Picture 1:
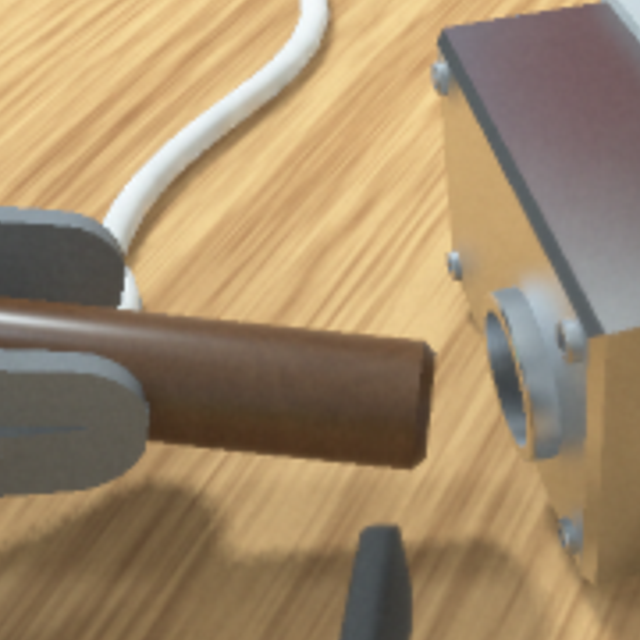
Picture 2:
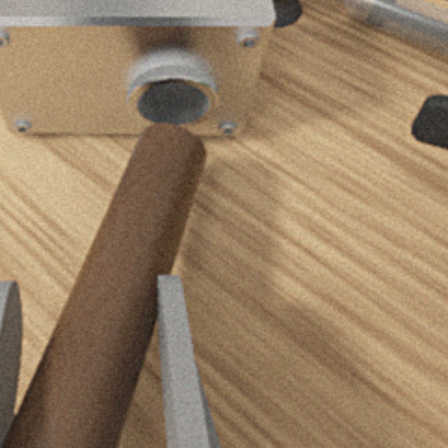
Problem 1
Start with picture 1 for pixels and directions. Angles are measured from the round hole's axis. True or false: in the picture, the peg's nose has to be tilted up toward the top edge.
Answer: True

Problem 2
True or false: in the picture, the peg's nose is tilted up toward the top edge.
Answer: False

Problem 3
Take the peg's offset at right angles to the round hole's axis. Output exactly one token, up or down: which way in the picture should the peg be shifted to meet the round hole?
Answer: up

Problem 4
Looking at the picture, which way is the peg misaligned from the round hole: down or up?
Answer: Down

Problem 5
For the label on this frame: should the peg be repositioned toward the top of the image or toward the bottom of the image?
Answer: Top

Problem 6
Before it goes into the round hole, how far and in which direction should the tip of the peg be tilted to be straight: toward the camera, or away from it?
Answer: 7° away from the camera

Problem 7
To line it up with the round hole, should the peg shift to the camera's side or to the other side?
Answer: the camera's side

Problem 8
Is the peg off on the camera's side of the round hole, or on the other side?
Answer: the other side

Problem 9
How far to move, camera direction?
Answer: 1.3 mm toward the camera.
